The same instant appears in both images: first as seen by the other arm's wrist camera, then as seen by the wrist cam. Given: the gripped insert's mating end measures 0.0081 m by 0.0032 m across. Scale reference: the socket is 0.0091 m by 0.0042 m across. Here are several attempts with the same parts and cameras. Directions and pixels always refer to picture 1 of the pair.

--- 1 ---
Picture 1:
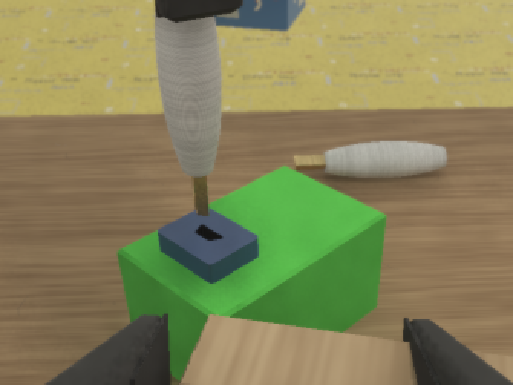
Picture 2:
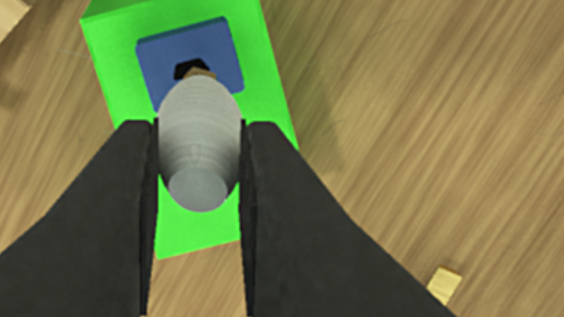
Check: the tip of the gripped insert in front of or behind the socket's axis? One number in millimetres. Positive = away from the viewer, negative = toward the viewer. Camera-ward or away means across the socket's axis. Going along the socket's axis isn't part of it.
+2.8
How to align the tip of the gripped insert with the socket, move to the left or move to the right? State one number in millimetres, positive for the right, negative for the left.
+1.0
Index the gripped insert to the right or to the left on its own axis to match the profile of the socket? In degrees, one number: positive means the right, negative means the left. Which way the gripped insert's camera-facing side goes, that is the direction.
+32
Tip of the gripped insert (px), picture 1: (201, 209)
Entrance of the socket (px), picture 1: (207, 233)
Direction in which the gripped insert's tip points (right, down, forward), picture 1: [-0.01, 0.77, 0.64]
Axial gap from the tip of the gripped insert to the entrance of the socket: 6.1 mm

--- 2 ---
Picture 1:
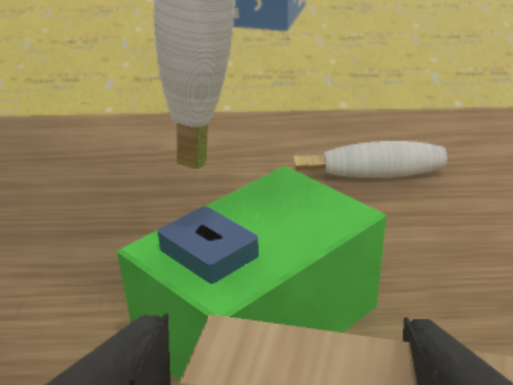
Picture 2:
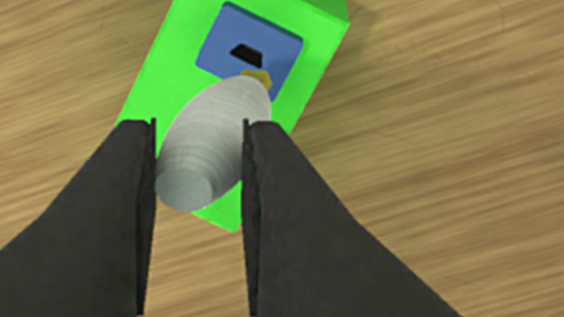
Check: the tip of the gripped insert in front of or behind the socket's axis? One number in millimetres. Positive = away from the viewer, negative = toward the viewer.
+0.6
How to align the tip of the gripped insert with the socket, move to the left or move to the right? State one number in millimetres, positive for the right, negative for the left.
+3.0
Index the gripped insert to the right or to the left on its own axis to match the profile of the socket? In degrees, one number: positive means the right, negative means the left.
-24
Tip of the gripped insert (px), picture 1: (189, 163)
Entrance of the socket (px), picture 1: (207, 233)
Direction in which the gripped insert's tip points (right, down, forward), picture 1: [-0.12, 0.75, 0.66]
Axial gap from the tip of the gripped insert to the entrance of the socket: 21.1 mm

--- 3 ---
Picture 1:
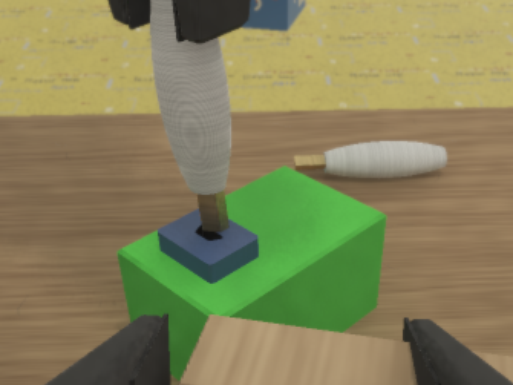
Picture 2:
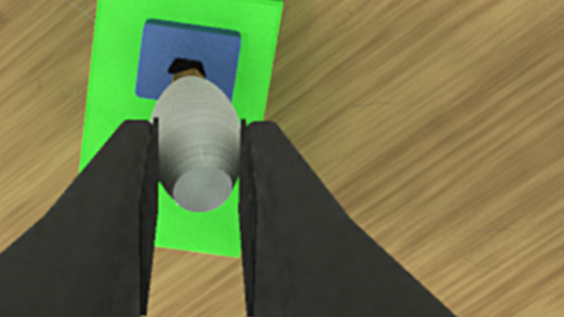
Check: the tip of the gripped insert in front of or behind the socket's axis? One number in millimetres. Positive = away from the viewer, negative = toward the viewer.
+1.4
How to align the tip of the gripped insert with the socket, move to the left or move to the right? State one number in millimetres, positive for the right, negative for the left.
-1.8
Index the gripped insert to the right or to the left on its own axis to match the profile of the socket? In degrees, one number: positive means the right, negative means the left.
-25
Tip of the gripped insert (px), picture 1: (213, 228)
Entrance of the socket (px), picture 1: (207, 233)
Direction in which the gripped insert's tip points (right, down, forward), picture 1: [0.07, 0.80, 0.59]
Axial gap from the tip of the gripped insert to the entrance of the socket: 0.5 mm

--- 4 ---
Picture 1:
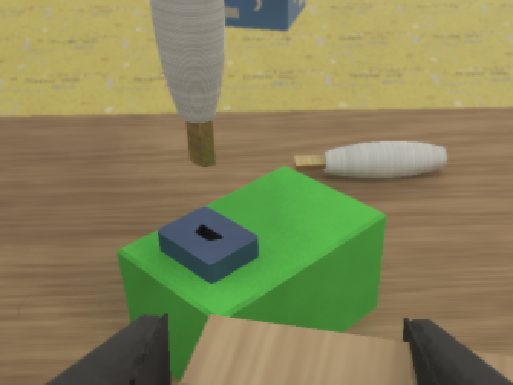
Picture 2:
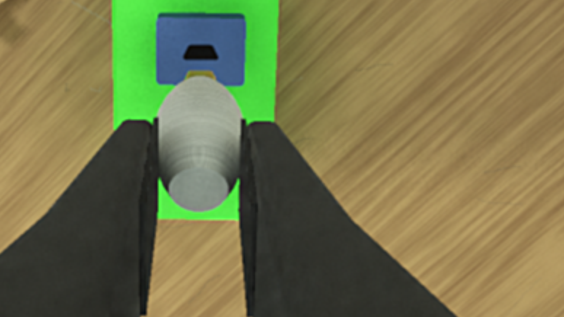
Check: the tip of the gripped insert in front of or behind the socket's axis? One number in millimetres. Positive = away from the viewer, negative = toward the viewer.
0.0
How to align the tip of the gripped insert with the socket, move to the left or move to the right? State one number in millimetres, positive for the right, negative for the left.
0.0
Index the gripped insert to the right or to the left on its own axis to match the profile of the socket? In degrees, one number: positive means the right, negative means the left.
0
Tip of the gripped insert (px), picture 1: (201, 162)
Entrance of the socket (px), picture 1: (207, 233)
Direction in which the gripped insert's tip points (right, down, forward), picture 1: [0.00, 0.77, 0.63]
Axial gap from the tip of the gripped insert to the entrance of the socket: 21.7 mm

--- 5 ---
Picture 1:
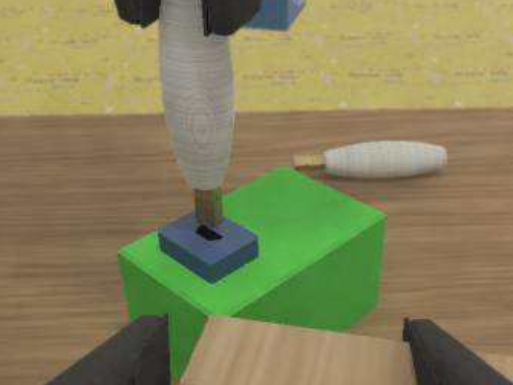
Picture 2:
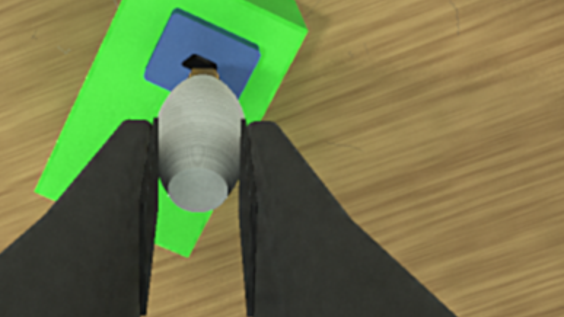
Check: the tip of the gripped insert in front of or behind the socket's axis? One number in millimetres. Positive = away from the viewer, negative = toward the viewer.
+1.6
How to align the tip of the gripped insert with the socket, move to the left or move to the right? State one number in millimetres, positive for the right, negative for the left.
-0.3
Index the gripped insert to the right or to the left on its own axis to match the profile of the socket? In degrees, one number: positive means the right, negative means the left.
-25
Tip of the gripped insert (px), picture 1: (207, 222)
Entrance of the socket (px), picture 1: (207, 233)
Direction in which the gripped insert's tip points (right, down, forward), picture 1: [-0.01, 0.77, 0.63]
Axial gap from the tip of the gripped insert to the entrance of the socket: 2.4 mm
